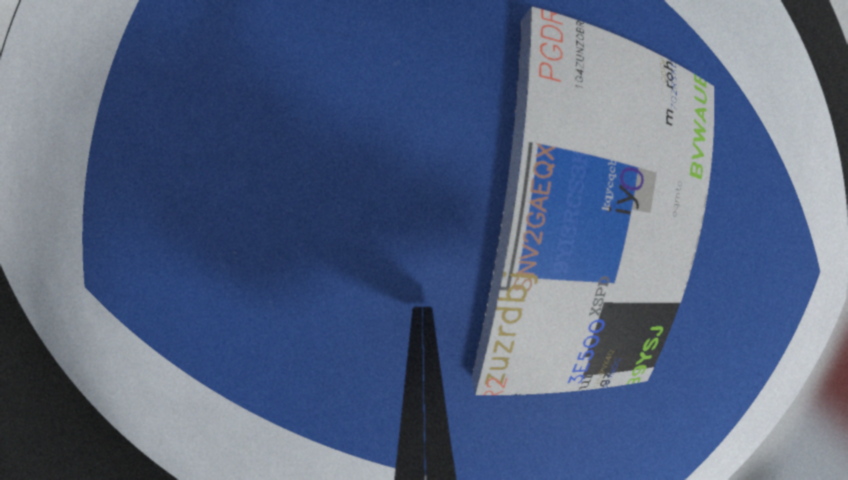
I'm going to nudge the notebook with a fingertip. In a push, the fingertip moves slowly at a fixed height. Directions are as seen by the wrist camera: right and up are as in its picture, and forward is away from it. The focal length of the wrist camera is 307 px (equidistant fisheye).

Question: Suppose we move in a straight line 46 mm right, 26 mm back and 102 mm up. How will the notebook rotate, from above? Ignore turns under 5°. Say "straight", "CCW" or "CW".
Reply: CW
